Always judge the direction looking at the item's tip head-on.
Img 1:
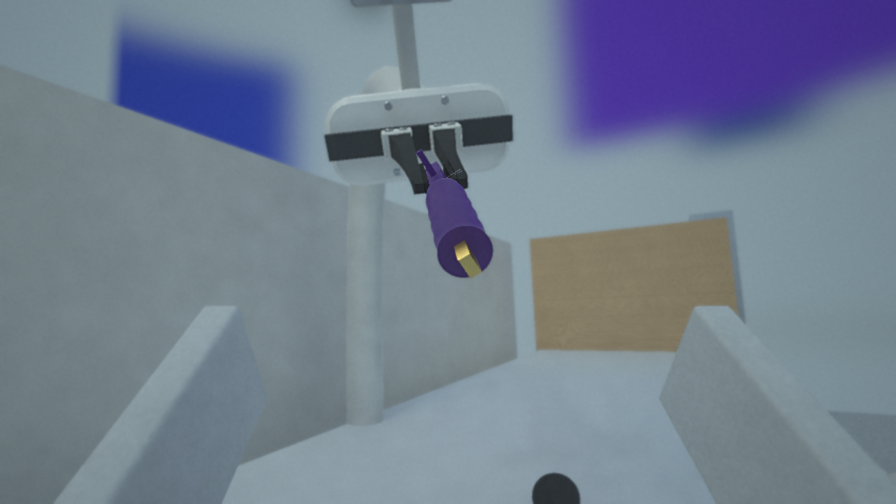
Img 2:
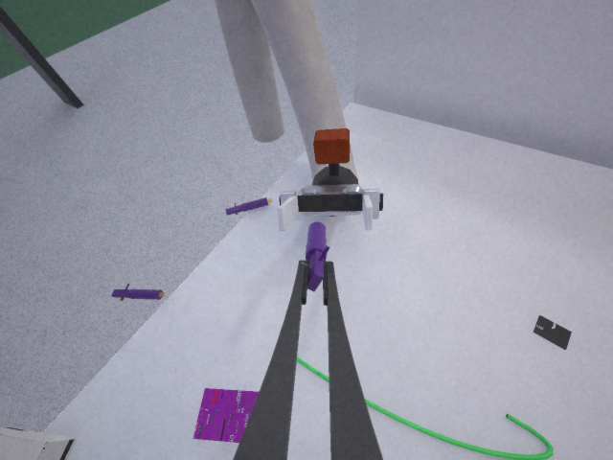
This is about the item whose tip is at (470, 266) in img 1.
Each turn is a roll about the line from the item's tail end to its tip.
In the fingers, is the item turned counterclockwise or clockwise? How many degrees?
27 degrees counterclockwise
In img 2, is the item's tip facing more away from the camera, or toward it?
away
